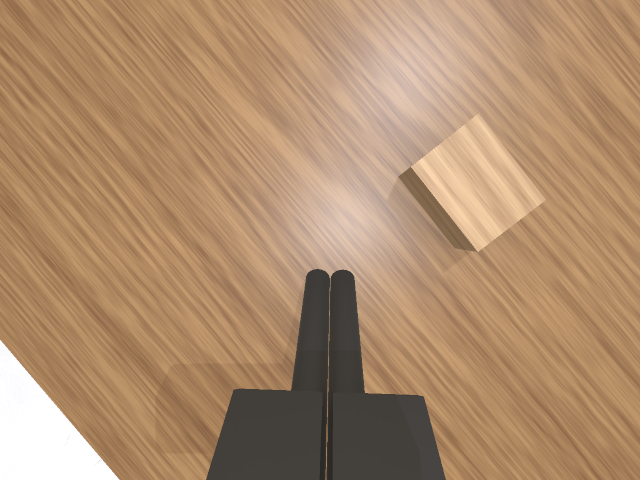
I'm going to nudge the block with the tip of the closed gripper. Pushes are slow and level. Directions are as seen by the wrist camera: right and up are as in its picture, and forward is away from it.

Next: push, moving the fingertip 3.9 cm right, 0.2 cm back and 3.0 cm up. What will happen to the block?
It slides along with almost no turn.

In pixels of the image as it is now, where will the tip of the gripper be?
(443, 204)

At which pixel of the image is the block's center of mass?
(465, 187)
